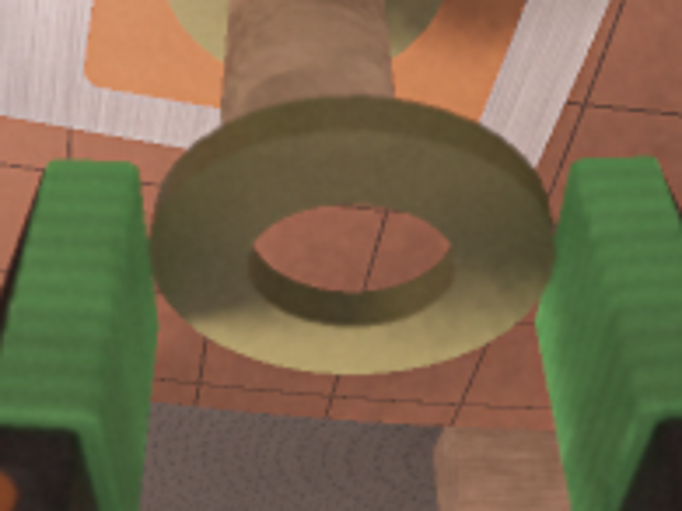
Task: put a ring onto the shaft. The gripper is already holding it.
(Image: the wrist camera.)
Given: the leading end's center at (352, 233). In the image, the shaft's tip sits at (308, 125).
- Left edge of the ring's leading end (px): (156, 231)
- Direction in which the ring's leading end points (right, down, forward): [0.04, -0.64, 0.77]
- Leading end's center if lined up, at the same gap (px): (310, 231)
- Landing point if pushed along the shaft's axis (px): (346, 127)
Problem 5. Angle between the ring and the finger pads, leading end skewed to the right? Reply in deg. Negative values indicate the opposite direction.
2
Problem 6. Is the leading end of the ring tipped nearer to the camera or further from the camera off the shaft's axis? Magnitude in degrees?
Nearer, 6°
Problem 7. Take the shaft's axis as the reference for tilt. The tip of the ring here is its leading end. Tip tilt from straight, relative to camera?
6° toward the camera.
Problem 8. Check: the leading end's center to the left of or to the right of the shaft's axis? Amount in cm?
Right, 0.4 cm
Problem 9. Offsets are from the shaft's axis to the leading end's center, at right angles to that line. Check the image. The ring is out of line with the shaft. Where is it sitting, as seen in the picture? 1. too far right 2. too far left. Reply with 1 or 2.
1
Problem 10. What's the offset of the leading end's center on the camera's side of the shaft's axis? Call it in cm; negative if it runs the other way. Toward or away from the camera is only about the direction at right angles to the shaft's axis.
-0.1
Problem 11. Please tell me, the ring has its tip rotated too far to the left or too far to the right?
Too far to the right.
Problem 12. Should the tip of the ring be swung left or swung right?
It should be swung left.
